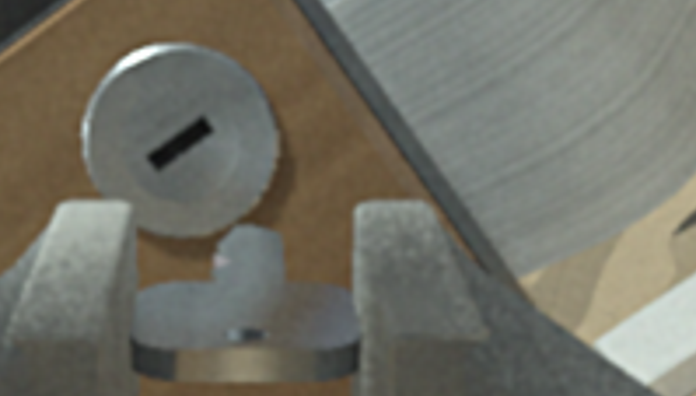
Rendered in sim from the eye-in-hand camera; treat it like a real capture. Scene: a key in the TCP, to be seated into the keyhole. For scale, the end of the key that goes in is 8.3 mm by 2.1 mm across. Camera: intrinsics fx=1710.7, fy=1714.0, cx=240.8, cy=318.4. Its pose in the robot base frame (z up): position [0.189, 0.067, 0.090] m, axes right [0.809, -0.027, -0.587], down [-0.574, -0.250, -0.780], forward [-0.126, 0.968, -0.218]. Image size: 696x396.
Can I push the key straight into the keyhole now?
No. Turn the key 36° anticlockwise, as seen from its tail end. Shift the key 8.0 mm to the left and 8.8 mm toward the top of the picture. Then guide it straight in.
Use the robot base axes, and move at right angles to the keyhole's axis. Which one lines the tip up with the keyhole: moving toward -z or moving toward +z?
+z
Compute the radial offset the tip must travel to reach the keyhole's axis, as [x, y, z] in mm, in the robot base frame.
[-1.3, 0.1, 11.8]
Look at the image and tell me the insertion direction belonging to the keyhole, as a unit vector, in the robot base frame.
[0.08, 1.00, 0.00]
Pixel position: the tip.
(244, 235)
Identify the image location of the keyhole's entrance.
(180, 143)
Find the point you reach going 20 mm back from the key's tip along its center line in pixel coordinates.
(245, 285)
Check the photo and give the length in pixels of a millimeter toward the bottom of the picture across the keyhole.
8.3
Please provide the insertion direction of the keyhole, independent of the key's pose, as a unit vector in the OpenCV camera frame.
[0.03, -0.29, 0.96]
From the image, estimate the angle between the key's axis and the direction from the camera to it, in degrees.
15
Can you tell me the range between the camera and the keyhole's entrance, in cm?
20.5 cm
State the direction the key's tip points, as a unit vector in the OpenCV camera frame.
[0.00, -0.30, 0.95]
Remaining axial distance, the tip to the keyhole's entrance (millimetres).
Unclear from nearly end-on: about 0 to 15 mm. A look from the side would settle it.
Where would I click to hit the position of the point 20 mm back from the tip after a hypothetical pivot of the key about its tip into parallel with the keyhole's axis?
(238, 283)
